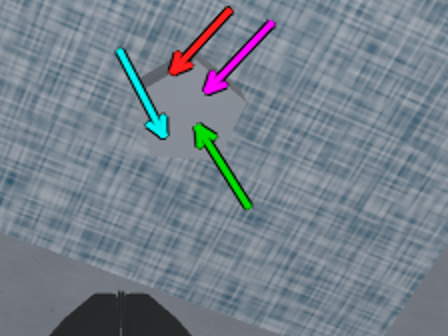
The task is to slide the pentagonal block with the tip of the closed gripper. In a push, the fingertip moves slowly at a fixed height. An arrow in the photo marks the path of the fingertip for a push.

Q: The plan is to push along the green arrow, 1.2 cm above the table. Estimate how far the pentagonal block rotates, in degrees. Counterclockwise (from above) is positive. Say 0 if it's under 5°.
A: 0
